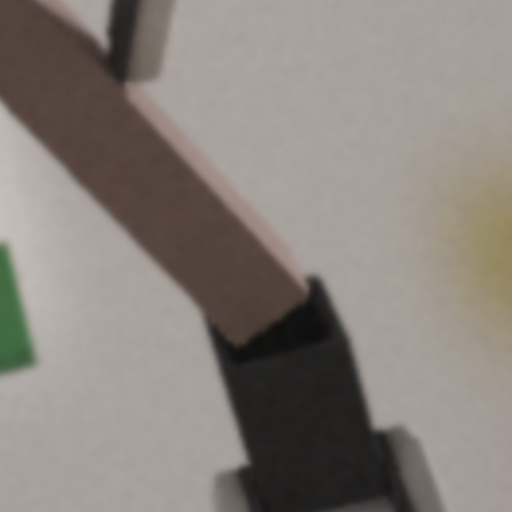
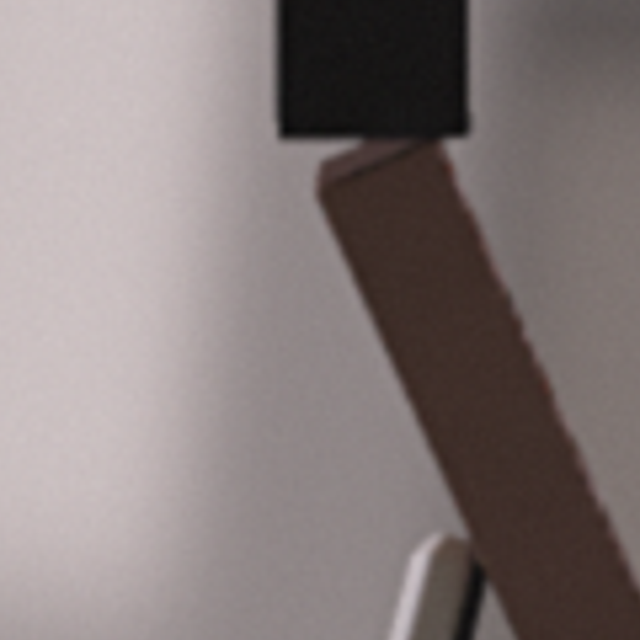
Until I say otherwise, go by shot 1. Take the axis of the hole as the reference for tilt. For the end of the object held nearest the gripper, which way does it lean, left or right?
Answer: left
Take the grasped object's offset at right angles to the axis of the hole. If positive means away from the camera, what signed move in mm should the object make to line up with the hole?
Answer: -1.6 mm
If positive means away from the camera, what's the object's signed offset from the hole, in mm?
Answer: +1.6 mm
